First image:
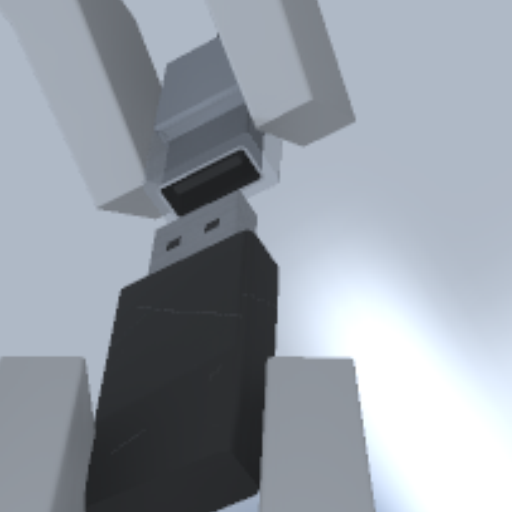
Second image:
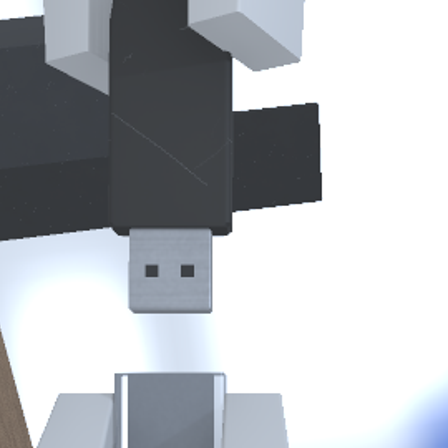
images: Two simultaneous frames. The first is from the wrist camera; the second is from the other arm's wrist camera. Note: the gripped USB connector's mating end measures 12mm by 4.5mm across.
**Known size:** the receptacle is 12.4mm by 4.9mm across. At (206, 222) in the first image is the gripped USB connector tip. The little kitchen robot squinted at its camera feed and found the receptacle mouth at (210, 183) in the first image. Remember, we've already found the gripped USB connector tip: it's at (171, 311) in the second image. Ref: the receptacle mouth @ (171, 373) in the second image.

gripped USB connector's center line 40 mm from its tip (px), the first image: (178, 441)
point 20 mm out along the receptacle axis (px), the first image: (199, 273)
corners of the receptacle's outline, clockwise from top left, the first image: (158, 189), (242, 147), (262, 177), (179, 218)
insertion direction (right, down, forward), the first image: [0.02, -0.64, 0.77]
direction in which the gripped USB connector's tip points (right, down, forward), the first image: [0.02, -0.64, 0.77]
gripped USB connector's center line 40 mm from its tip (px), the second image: (172, 46)
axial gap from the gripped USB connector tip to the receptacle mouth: 9.2 mm
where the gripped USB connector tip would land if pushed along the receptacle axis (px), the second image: (170, 373)
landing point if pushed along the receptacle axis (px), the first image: (211, 183)

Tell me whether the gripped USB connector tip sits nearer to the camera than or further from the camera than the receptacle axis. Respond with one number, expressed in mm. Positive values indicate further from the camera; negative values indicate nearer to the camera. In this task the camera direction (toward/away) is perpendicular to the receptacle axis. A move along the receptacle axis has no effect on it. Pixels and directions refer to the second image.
0.0

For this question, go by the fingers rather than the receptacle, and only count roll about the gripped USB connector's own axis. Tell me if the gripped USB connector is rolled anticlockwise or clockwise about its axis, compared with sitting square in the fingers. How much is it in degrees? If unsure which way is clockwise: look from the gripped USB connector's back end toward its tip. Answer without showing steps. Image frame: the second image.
anticlockwise, 29°
